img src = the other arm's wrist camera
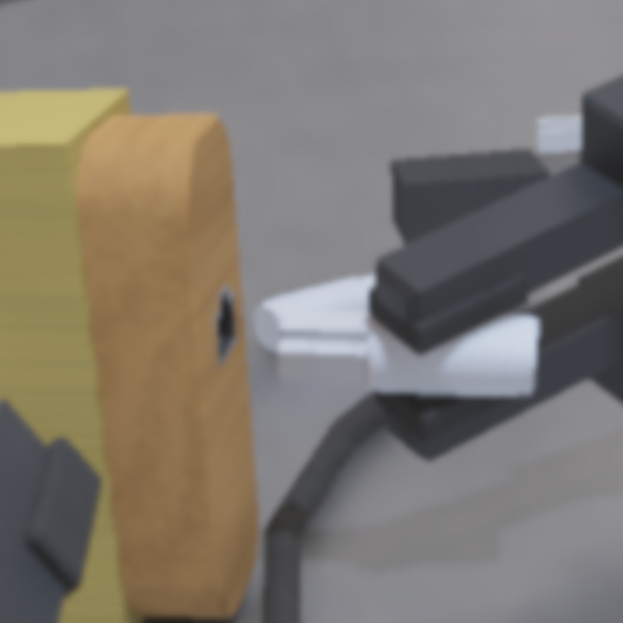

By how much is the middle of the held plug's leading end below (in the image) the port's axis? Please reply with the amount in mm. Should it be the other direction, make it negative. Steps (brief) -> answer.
Tip at [282, 345], port at [226, 328]
Gap along the axis ≈ 6.8 mm
Pushed straight in, it lands at [243, 345]
Its miss has a component of 16.2 px down in the image
Scale that way ≈ 6.05 px/mm
Offset = 16.2 / 6.05 = 2.7 mm
So: 2.7
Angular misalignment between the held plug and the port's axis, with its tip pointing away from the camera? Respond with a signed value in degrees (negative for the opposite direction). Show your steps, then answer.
If it were straight, the held plug would be seen about 79° from end-on
It's seen about 84° from end-on
Its back end leans 84 - 79 = 5° away from the camera, so its tip points toward the camera
So: -5
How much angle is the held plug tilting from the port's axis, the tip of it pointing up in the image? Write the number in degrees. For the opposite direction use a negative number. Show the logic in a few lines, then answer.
Tip at [282, 345]
30 mm back along its center line: [458, 352]
If it were straight, that would be at [458, 346]
The difference has a component of 6.9 px down in the image
At about 6.03 px/mm, that's 6.9 / 6.03 = 1.1 mm
Its back end leans asin(1.1 / 30) = 2° that way, so its tip points up in the image
So: 2
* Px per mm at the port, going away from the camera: 1.4
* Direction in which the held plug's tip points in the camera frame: [-0.99, -0.06, 0.11]
